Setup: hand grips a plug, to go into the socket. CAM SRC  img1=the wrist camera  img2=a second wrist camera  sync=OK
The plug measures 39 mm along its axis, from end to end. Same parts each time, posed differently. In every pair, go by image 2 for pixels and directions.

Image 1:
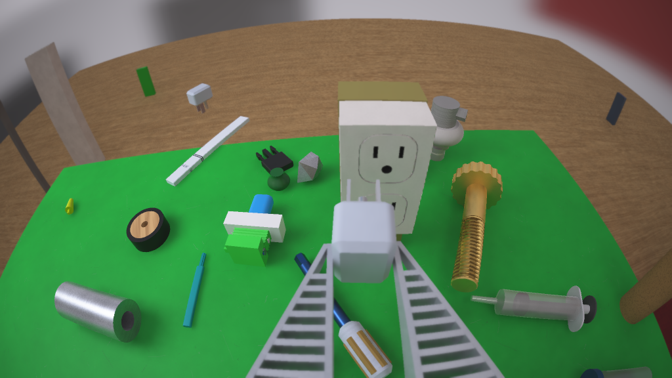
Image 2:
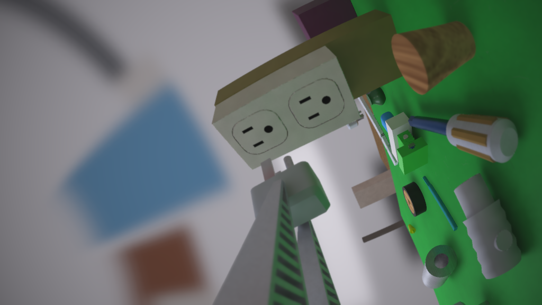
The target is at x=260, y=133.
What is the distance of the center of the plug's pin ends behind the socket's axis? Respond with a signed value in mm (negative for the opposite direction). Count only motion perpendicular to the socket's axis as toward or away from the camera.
10

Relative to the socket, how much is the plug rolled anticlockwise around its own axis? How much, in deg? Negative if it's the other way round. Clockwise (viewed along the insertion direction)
0

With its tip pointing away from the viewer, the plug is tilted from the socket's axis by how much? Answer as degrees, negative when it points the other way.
0

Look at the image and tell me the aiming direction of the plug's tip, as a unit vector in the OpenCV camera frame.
[-0.18, -0.62, 0.77]

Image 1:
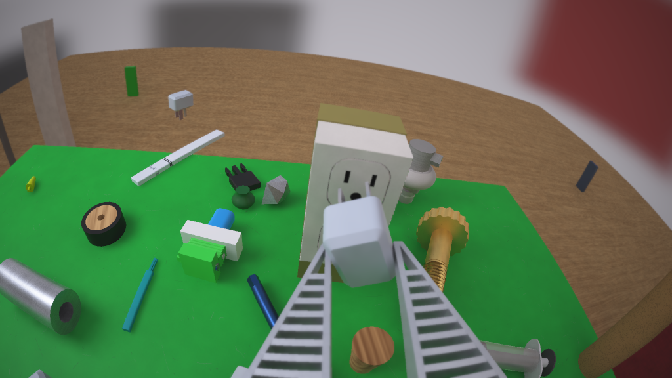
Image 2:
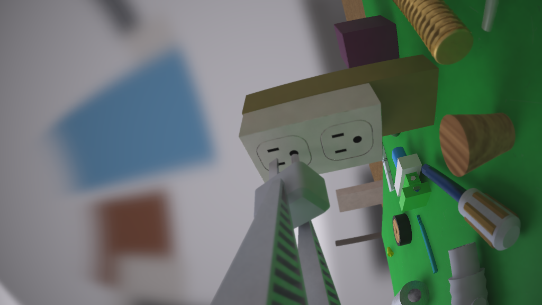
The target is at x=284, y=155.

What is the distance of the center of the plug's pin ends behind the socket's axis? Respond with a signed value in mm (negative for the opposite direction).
0

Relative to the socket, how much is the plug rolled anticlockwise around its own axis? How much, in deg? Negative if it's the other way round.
27

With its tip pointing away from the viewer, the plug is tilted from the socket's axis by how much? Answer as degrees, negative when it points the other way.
3

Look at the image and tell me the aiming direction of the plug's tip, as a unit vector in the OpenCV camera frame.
[-0.01, -0.65, 0.76]

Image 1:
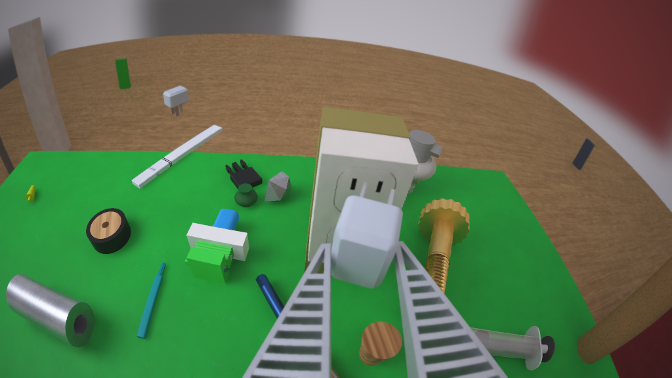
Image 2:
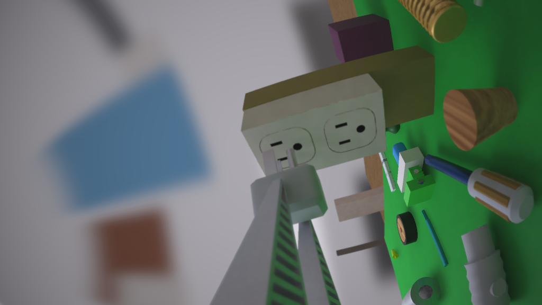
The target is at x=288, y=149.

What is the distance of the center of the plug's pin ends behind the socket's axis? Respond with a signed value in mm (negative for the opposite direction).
-3

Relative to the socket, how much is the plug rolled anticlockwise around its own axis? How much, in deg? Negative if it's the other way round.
2

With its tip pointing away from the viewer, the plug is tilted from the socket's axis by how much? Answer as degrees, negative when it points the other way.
-14

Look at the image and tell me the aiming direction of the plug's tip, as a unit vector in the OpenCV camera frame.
[-0.15, -0.80, 0.58]

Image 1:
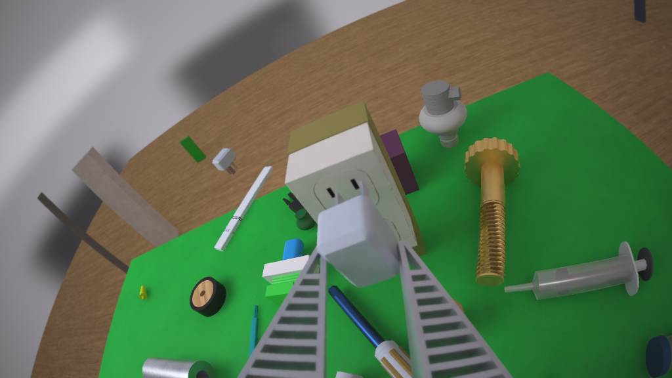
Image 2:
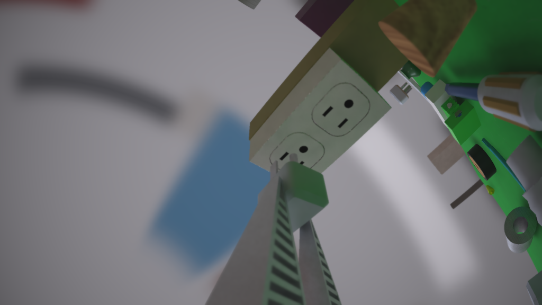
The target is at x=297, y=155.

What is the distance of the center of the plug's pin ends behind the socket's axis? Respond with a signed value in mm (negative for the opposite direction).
-2

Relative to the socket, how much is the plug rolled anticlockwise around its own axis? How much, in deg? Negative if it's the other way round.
6

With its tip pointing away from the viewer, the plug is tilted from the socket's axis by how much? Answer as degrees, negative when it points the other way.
-2

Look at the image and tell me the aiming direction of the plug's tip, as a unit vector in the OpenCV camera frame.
[-0.01, -0.65, 0.76]
